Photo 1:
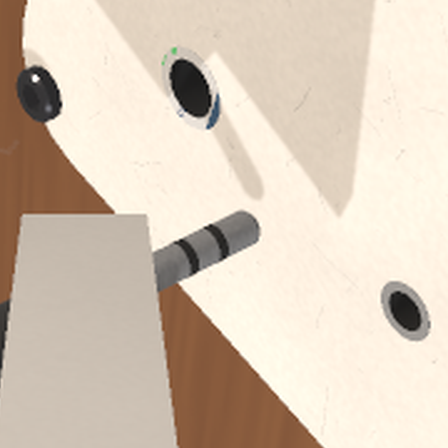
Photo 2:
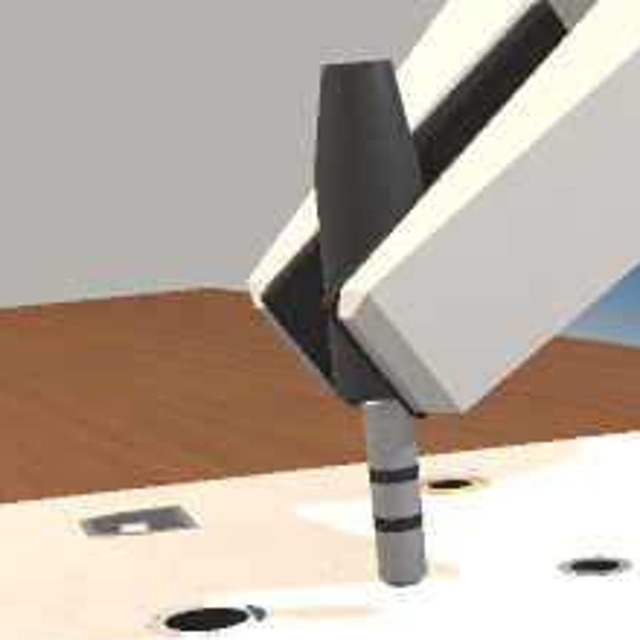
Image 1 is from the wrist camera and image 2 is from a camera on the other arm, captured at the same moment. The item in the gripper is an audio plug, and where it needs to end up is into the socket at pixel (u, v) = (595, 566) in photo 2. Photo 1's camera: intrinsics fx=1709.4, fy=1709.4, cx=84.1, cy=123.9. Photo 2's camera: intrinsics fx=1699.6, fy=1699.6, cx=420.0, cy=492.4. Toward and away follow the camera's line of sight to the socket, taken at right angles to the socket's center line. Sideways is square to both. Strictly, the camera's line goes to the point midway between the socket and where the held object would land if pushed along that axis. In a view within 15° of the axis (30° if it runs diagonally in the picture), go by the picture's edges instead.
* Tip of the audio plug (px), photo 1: [251, 224]
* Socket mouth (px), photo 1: [405, 311]
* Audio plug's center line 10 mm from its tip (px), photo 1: [167, 266]
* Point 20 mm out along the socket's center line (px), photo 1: [237, 411]
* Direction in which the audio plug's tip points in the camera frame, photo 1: [0.81, -0.35, 0.46]
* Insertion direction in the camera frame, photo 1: [0.79, -0.36, 0.50]
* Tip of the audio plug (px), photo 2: [403, 581]
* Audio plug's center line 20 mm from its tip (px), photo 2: [378, 304]
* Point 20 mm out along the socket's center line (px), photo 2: [586, 308]
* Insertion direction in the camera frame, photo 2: [0.06, 0.98, 0.21]
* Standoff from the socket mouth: 0.22 cm
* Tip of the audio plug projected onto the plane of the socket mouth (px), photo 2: [405, 611]
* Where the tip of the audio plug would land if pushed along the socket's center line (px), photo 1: [268, 215]
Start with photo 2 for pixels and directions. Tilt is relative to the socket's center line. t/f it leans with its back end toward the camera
true
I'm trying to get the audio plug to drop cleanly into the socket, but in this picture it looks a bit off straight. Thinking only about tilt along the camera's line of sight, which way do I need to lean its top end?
Away from the camera
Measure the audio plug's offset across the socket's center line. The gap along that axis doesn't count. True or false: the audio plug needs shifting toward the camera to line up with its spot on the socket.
False
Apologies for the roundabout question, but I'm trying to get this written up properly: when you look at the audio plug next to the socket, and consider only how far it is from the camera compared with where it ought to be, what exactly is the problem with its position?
It's too close to the camera
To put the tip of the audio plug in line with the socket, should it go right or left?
Right
